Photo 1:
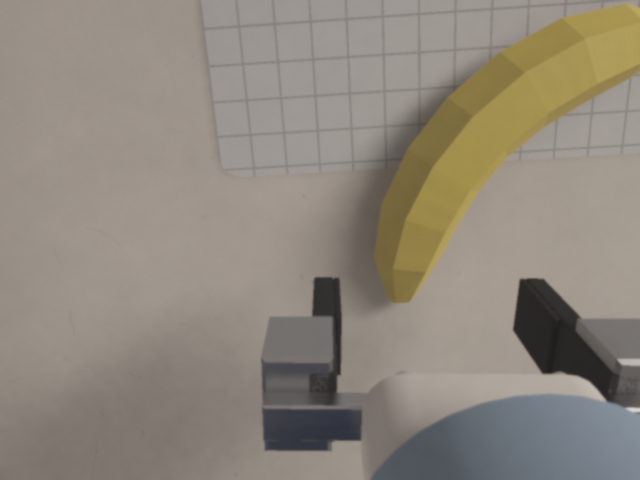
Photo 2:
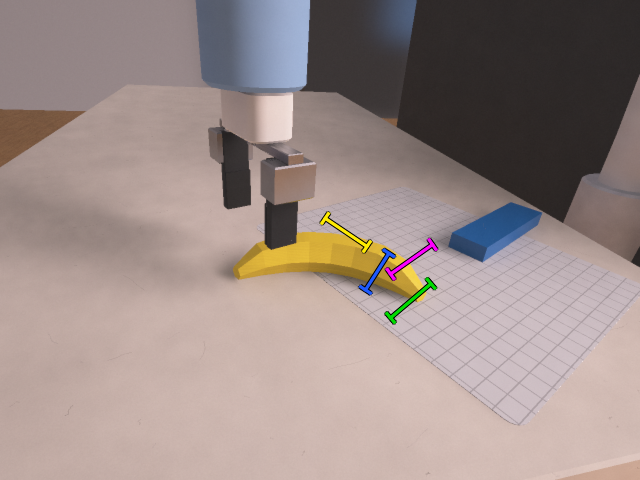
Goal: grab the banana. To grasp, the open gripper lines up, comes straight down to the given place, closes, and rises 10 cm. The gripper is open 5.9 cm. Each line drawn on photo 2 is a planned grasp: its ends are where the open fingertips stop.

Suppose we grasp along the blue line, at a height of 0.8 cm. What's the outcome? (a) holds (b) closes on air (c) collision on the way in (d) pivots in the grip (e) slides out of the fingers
a
